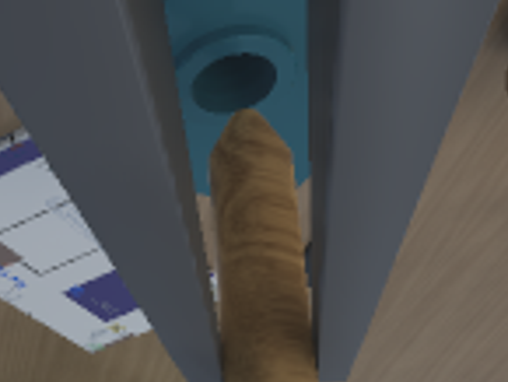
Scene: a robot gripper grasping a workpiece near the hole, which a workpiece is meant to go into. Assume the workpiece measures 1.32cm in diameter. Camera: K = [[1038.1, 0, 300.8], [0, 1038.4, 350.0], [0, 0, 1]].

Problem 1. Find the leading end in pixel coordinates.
(246, 118)
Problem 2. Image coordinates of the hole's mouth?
(234, 84)
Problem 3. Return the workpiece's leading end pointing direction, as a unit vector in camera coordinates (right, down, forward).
[-0.10, -0.91, 0.40]
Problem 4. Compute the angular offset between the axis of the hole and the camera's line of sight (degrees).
52 deg
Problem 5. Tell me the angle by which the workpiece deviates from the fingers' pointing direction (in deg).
90 deg
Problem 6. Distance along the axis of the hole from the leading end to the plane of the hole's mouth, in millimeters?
7.0 mm
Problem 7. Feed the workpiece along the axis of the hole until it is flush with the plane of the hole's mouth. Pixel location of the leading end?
(235, 84)
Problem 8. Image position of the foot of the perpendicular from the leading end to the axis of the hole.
(245, 118)
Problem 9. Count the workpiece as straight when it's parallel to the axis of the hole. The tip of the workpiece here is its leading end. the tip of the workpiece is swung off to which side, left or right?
right
